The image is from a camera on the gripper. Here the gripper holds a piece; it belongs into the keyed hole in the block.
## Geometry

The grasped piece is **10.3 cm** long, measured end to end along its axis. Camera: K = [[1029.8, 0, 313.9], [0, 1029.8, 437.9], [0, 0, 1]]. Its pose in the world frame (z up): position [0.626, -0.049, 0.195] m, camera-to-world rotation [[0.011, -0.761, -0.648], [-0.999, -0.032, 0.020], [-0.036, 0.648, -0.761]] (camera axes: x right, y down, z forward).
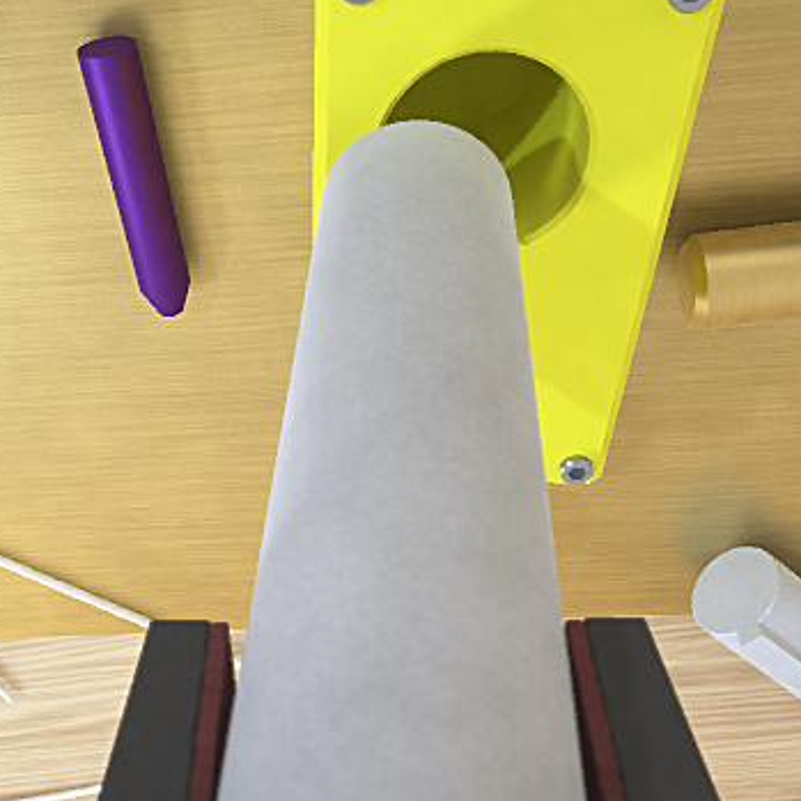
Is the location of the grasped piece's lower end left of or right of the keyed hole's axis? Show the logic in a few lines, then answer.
Leading end at (415, 209), keyed hole at (483, 158)
Gap along the axis ≈ 8.5 mm
Pushed straight in, it lands at (413, 181)
Its miss has a component of 72.6 px left
Scale that way ≈ 7.17 px/mm
Offset = 72.6 / 7.17 = 10.1 mm
Answer: Left

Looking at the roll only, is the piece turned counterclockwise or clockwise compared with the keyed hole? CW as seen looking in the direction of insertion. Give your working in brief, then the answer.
Across its leading end, its midline runs from (326, 208) to (507, 211)
Matched to the keyed hole, that would run from (326, 204) to (506, 214)
So it's rolled about 2° counterclockwise
Answer: Counterclockwise

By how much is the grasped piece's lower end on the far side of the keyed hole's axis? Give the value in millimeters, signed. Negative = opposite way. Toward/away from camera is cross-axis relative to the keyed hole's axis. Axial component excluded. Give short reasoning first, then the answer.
Leading end at (415, 209), keyed hole at (483, 158)
Gap along the axis ≈ 8.5 mm
Pushed straight in, it lands at (413, 181)
Its miss has a component of 9.6 px farther from the camera
Scale that way ≈ 6.52 px/mm
Offset = 9.6 / 6.52 = 1.5 mm
Answer: +1.5

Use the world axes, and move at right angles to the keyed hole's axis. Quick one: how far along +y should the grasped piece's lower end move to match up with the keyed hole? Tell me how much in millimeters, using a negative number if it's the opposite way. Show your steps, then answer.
Move right ≈ 10.1 mm, along [0.22, -0.98, 0.00]
Move farther from the camera ≈ -1.5 mm, along [-0.98, -0.22, 0.00]
y: 10.1 × -0.98 + -1.5 × -0.22 = -9.6 mm
Answer: -9.6

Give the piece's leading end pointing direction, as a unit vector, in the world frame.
[0.01, -0.05, -1.00]

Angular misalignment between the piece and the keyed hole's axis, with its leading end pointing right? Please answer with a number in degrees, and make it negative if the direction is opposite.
+3

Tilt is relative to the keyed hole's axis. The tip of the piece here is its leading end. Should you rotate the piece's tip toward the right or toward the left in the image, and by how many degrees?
Toward the left, 3°

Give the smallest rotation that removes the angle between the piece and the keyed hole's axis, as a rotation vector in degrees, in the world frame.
[3, 0, 0]
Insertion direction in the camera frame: [0.04, -0.65, 0.76]
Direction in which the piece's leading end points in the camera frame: [0.09, -0.65, 0.75]
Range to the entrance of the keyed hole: 15.2 cm
